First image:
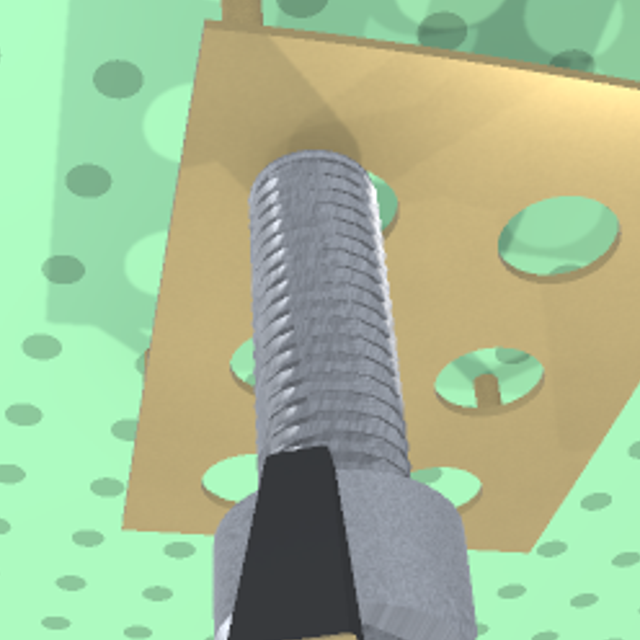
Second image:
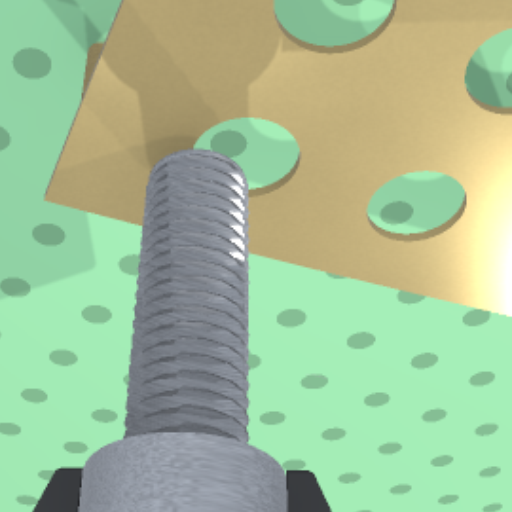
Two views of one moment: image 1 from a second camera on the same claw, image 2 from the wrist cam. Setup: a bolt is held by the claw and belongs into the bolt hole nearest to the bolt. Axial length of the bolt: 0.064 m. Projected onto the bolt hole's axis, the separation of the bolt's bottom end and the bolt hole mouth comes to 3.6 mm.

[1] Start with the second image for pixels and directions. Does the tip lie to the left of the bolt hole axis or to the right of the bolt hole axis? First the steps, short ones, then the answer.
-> Tip at [197, 182], bolt hole at [245, 159]
Gap along the axis ≈ 3.6 mm
Pushed straight in, it lands at [197, 166]
Its miss has a component of 48.5 px left
Scale that way ≈ 6.34 px/mm
Offset = 48.5 / 6.34 = 7.6 mm
=> left
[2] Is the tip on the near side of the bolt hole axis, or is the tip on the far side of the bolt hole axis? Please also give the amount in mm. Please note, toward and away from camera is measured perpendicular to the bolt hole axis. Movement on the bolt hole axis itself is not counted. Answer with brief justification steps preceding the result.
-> The second image: tip at [197, 182], bolt hole at [245, 159]
The first image: tip at [312, 194], bolt hole at [333, 214]
Let g be the gap along the axis, d the offset away from the second image's camera, and s the offset to the right in the second image
s ≈ -7.7 mm
In the second image it looks 3.2 mm out along the axis: 0.69 g + 0.73 d + 0.03 s = 3.2
In the first image it looks -2.3 mm across the axis (right is positive): -0.99 d + 0.12 s = -2.3
Solving: g = 3.5 mm, d = 1.4 mm
=> far side, 1.4 mm
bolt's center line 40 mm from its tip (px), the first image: [332, 452]
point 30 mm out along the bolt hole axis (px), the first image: [352, 398]
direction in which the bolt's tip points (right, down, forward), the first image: [-0.01, -0.82, 0.57]
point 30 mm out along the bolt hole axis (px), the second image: [255, 310]
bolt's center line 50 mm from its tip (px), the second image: [184, 472]
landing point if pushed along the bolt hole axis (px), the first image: [310, 175]
